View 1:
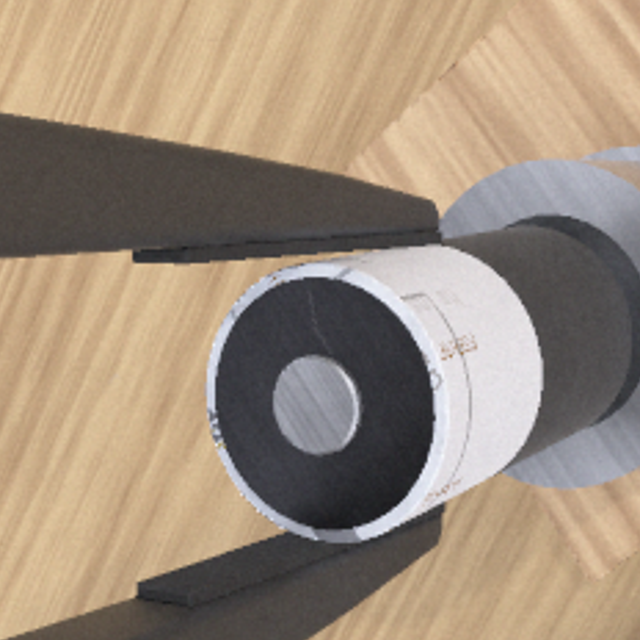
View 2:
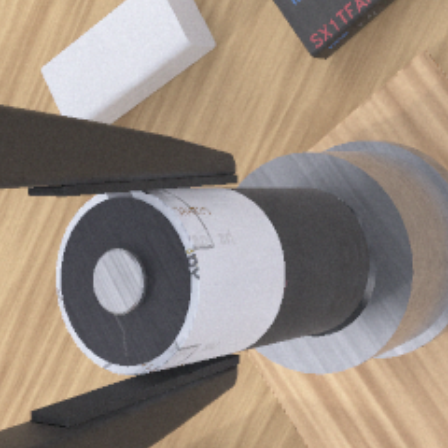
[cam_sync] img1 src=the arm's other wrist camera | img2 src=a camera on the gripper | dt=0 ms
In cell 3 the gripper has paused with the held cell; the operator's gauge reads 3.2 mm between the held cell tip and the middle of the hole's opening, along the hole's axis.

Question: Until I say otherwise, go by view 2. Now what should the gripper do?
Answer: Swing the held cell's back end 3° toward the bottom of the picture and 3° toward the viewer, pivoting on its tip. Shift the held cell 0.6 mm toward the bottom of the picture and 1.2 mm away from the viewer. Then slide it straight in.
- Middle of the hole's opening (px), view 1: (550, 323)
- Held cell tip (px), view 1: (531, 333)
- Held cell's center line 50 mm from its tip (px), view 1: (320, 403)
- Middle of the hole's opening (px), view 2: (308, 262)
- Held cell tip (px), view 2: (305, 260)
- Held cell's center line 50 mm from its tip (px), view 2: (122, 281)
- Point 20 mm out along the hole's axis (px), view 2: (254, 275)
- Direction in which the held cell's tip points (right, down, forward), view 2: [0.55, 0.03, 0.83]
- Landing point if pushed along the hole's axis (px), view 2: (313, 258)
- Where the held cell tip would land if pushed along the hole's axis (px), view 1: (543, 330)

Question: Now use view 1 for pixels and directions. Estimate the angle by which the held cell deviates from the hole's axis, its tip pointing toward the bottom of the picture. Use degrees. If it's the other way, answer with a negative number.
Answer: -3

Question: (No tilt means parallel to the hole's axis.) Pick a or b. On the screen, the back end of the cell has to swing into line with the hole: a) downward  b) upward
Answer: b
